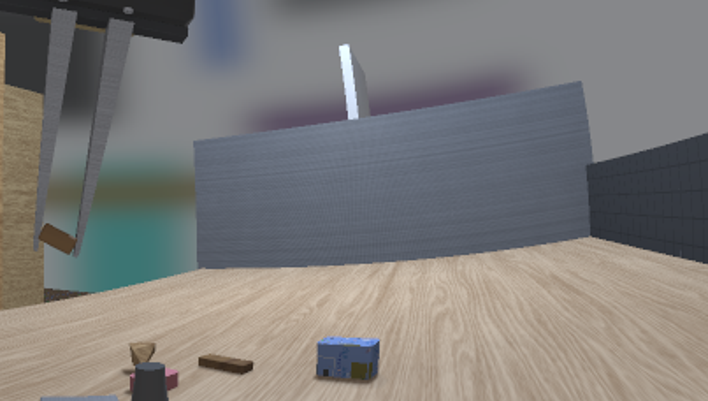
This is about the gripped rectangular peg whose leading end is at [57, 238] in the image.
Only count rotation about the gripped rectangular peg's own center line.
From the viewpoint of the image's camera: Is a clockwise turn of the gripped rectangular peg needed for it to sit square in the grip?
No

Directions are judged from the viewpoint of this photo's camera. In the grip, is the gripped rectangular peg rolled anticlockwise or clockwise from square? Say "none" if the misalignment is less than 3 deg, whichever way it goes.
Clockwise

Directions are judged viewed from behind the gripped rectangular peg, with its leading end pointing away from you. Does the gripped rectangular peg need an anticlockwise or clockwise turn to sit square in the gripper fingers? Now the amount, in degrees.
Clockwise, 19 deg

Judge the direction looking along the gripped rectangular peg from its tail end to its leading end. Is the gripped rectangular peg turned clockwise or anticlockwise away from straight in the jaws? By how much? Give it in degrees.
Anticlockwise, 19 deg
